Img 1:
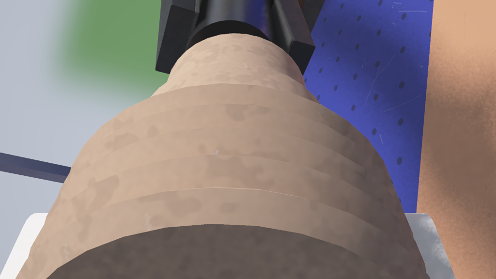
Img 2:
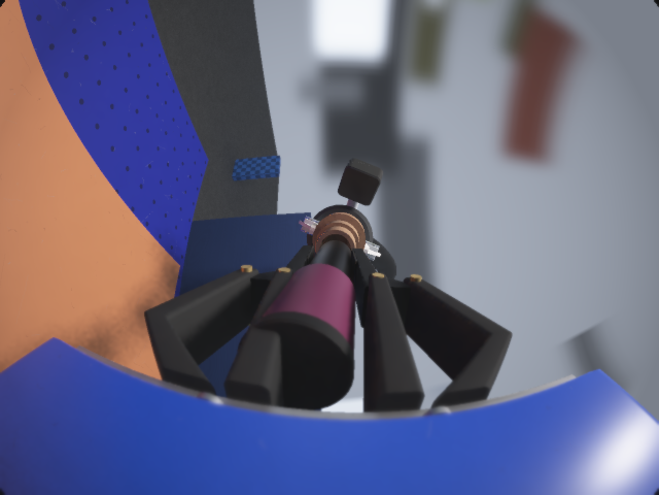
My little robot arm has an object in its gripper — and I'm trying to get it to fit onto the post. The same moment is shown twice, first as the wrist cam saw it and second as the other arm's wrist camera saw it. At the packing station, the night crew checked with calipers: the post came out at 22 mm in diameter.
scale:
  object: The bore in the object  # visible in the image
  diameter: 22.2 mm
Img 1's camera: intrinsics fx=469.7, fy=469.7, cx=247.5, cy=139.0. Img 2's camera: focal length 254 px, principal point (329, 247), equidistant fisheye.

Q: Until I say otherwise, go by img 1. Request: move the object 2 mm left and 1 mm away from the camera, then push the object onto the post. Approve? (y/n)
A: Yes. It's already straight, so go ahead.
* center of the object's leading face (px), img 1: (236, 99)
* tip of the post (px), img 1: (230, 65)
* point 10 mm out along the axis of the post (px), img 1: (229, 84)
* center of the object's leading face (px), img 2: (335, 249)
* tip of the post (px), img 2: (334, 257)
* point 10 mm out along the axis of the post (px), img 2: (336, 253)
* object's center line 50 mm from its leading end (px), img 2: (339, 237)
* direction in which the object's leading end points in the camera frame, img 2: [-0.11, 0.20, -0.97]
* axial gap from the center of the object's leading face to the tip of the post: 18 mm
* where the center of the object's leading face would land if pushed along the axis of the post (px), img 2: (332, 255)
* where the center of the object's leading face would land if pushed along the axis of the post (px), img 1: (237, 62)
